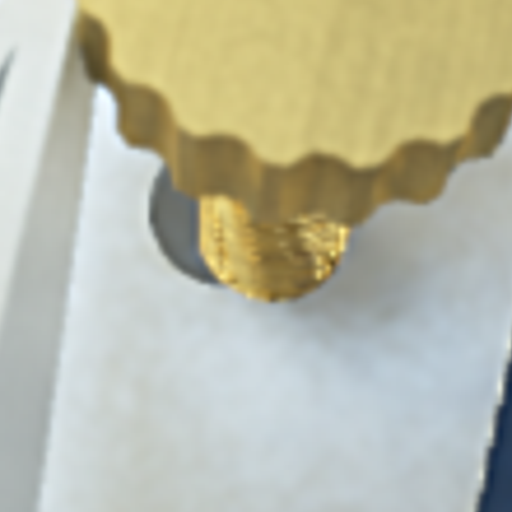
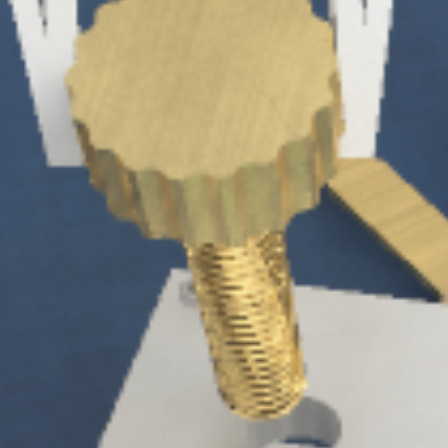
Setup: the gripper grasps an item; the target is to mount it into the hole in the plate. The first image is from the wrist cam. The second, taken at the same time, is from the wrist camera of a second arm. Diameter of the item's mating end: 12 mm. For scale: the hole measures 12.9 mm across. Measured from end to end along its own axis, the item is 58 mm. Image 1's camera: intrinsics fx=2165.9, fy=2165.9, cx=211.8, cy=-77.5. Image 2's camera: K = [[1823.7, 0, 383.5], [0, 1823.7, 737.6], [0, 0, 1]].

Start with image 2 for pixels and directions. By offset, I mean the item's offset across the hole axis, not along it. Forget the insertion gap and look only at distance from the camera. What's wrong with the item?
Too far from the camera.
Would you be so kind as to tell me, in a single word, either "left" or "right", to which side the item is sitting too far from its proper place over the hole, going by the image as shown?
left
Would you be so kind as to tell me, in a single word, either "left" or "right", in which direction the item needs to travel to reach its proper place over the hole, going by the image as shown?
right
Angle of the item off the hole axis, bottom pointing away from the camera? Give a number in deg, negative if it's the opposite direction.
13
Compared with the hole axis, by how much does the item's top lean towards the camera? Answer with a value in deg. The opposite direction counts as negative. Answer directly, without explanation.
13
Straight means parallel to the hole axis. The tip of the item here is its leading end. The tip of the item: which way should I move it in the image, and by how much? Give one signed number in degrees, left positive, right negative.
3°
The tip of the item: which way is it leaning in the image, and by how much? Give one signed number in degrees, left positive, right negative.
-3°
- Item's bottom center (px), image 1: [273, 233]
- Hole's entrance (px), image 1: [225, 208]
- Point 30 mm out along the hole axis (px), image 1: [216, 171]
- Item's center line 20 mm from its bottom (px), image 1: [286, 150]
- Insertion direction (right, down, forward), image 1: [0.03, 0.22, 0.98]
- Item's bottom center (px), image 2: [262, 385]
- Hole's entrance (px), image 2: [294, 429]
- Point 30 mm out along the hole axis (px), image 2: [282, 253]
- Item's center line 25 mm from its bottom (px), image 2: [240, 269]
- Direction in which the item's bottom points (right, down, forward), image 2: [0.05, 0.39, 0.92]
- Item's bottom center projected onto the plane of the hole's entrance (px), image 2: [265, 417]
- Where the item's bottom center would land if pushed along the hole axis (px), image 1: [272, 238]
